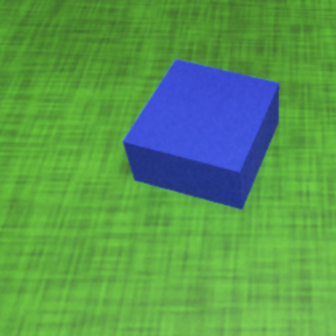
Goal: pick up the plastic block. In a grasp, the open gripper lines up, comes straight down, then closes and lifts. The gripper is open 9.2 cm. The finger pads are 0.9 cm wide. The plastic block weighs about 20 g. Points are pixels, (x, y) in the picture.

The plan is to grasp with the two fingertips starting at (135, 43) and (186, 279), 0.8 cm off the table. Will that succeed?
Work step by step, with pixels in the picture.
Way in: clear.
The fingers overlap it by 1.0 cm from their tips.
They meet a corner or a slope.
That's too steep for friction to hold.
Answer: No.
